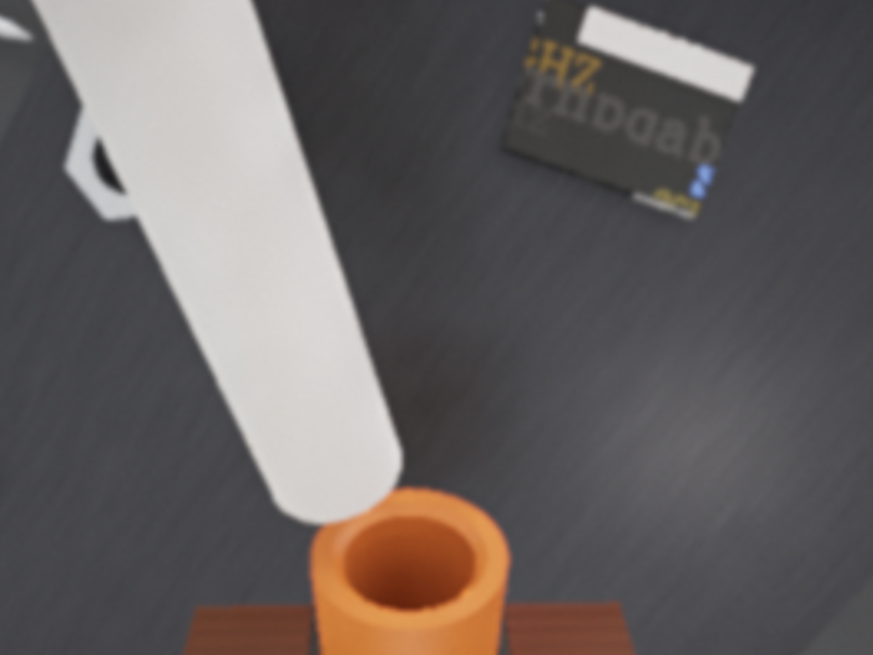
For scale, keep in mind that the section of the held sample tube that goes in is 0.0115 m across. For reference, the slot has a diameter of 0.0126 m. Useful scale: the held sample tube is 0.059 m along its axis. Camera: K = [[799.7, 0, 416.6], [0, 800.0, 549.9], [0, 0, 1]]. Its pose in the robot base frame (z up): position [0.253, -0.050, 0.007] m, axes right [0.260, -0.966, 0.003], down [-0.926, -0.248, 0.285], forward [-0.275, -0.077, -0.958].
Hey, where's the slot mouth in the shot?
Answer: [409, 553]
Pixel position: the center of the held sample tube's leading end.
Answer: [341, 482]
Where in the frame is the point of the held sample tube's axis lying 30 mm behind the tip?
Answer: [194, 121]
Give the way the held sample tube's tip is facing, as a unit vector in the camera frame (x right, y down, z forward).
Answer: [0.25, 0.71, 0.66]
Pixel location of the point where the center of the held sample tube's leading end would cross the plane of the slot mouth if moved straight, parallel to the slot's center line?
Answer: [345, 536]
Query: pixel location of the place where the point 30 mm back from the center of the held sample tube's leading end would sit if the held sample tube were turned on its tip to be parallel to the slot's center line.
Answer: [312, 109]
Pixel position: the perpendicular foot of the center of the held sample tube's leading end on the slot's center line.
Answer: [409, 499]
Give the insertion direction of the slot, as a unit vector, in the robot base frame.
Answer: [-0.85, -0.22, -0.47]
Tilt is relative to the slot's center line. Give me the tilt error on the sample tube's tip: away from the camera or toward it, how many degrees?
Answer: Toward the camera, 3°
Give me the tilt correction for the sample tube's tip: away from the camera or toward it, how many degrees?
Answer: Away from the camera, 3°
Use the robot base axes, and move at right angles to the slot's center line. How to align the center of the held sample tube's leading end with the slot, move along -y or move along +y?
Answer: -y
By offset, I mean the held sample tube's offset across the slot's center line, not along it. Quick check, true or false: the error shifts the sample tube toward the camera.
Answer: False
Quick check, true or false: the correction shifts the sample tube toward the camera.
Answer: True
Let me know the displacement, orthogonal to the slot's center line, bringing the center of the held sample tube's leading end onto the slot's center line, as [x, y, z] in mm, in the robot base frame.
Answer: [0.5, -6.1, 2.0]
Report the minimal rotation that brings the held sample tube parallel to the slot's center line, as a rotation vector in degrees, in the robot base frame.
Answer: [7, 0, -13]
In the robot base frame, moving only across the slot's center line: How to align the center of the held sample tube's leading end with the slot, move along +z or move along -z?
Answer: +z
